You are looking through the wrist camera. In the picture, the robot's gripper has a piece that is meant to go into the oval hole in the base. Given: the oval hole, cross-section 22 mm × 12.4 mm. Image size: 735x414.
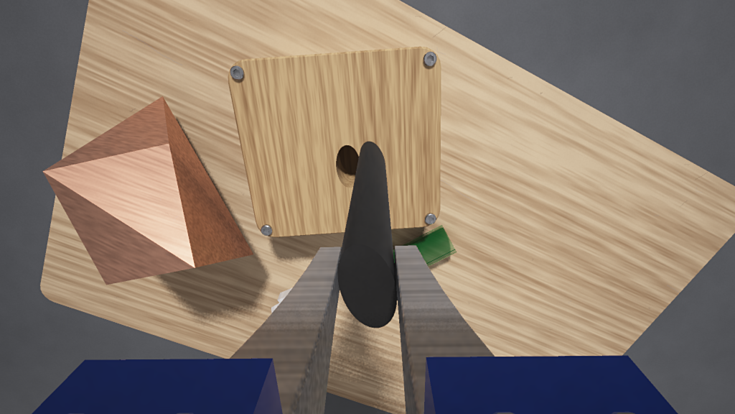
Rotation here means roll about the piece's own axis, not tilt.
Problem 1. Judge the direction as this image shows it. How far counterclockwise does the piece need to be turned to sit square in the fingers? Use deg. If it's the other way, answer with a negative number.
-11.9
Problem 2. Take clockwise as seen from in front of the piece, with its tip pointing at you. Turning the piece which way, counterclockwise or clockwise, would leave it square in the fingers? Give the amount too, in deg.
counterclockwise, 11.9°
